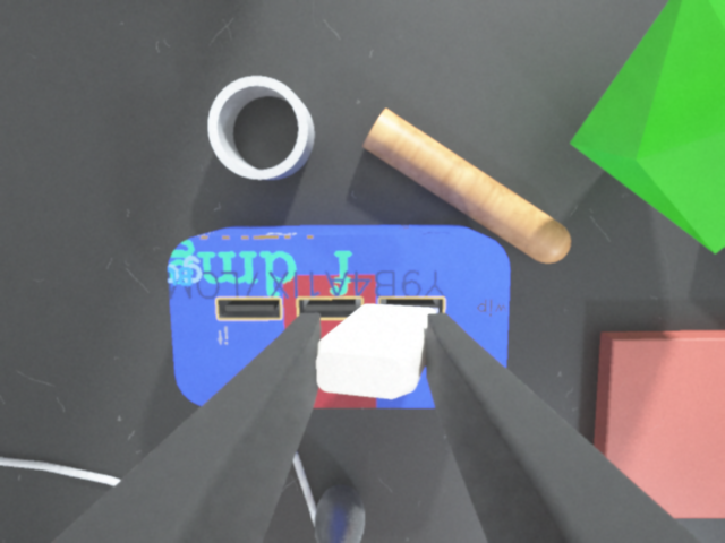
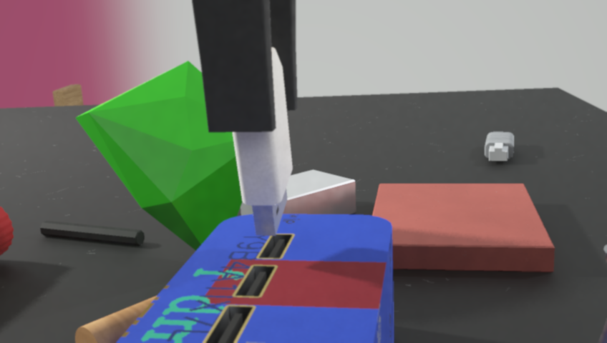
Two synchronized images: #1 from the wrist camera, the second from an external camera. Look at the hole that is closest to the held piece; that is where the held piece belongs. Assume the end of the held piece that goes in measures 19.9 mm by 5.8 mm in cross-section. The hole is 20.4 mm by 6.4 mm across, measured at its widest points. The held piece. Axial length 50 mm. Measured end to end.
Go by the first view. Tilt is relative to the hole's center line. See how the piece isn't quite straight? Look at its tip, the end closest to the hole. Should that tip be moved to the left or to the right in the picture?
Left
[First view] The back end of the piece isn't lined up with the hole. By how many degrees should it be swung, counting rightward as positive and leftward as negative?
+15°
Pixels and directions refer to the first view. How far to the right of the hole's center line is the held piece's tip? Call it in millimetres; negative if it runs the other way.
-2.5
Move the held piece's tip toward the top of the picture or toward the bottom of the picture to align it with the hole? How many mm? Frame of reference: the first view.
0.1 mm down
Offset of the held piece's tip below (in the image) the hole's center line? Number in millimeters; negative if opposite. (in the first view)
-0.1
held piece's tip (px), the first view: [405, 315]
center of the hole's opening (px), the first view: [411, 308]
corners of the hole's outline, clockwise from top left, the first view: [380, 298], [443, 298], [443, 317], [380, 317]
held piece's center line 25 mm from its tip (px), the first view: [386, 339]
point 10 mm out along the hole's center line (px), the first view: [414, 315]
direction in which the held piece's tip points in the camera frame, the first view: [0.28, -0.17, 0.94]
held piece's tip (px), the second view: [272, 217]
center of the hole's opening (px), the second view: [276, 245]
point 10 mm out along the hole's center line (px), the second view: [274, 214]
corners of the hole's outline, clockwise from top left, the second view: [273, 234], [292, 234], [279, 258], [258, 258]
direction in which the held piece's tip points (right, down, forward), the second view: [0.08, 0.87, 0.49]
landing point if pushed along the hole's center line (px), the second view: [274, 248]
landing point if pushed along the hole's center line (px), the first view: [403, 307]
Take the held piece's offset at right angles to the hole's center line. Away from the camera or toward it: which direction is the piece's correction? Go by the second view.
Away from the camera.
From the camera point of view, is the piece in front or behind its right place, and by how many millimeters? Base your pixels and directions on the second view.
In front, 2.4 mm
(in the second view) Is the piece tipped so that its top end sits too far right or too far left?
left
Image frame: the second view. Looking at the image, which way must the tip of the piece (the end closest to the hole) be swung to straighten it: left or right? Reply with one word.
left
